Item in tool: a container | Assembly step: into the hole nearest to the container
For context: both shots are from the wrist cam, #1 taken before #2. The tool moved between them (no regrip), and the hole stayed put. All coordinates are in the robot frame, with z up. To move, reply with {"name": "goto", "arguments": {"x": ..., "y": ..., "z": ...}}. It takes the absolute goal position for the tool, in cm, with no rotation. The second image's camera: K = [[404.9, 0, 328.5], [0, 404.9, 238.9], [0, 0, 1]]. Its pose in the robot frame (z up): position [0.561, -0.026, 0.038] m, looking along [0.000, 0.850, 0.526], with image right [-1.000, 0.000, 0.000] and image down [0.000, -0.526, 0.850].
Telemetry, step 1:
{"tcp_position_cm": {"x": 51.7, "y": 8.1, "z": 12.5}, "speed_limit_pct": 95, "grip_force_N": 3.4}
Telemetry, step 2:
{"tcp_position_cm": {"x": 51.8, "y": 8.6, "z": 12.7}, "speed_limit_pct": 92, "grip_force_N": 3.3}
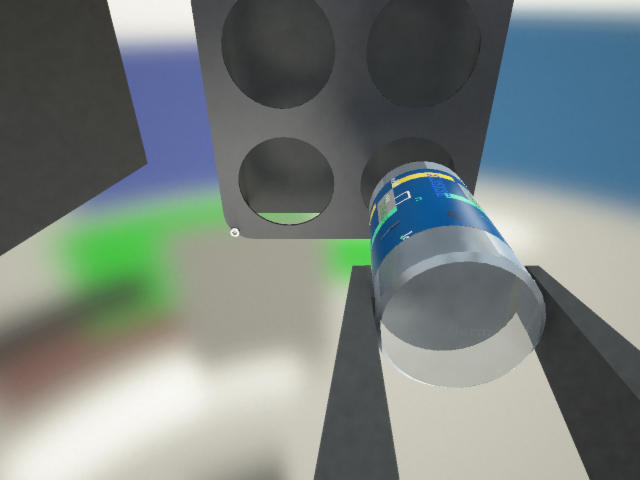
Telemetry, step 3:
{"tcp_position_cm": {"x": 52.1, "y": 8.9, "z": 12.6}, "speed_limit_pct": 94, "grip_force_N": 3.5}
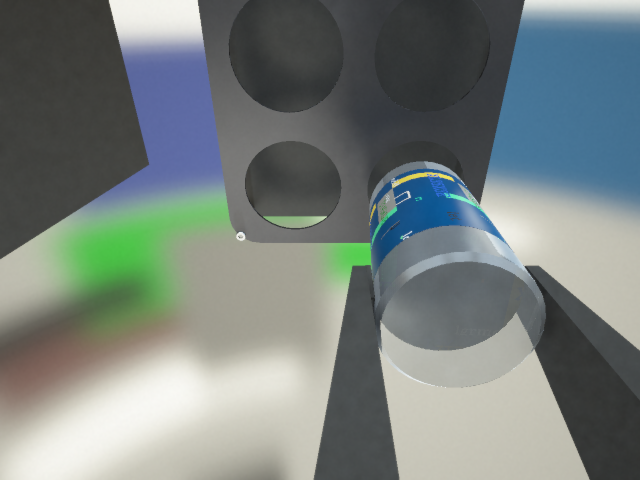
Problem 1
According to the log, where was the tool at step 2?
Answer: {"x": 51.8, "y": 8.6, "z": 12.7}

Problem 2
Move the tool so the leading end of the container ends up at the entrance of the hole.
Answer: {"name": "goto", "arguments": {"x": 51.9, "y": 11.0, "z": 12.4}}

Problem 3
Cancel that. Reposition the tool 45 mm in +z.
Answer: {"name": "goto", "arguments": {"x": 52.1, "y": 8.9, "z": 17.1}}

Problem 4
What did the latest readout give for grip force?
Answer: 3.5 N
